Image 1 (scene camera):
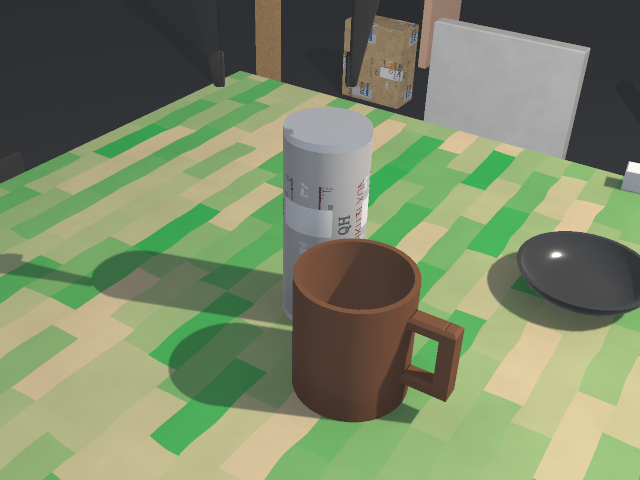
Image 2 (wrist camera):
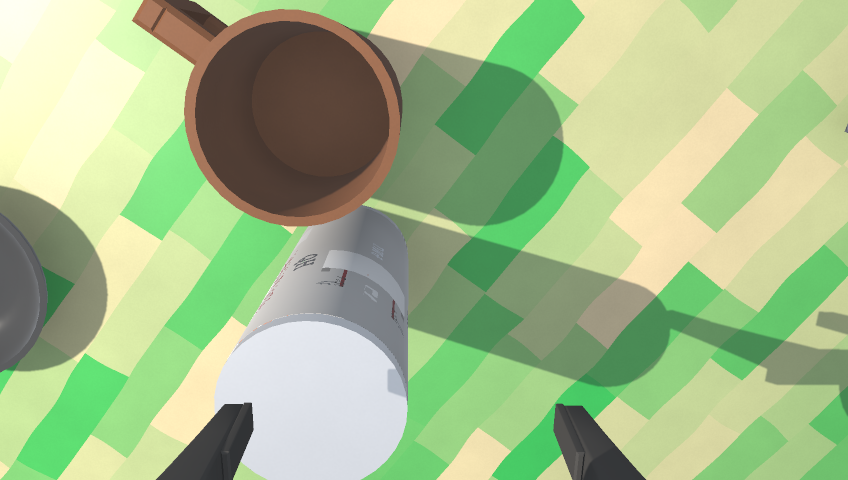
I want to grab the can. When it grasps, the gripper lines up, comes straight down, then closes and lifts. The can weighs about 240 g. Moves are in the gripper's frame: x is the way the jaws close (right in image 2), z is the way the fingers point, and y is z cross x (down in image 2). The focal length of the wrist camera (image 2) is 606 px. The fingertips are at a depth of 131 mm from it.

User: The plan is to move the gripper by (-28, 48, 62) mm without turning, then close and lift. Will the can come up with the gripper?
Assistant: No.

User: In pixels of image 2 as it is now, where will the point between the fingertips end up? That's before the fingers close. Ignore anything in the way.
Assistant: (321, 437)
